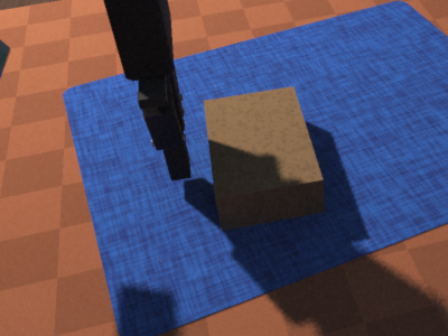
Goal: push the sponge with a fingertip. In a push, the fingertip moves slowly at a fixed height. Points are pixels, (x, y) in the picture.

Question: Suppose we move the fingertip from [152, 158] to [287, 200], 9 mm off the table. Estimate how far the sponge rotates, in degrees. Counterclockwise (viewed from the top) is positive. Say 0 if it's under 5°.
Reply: 37
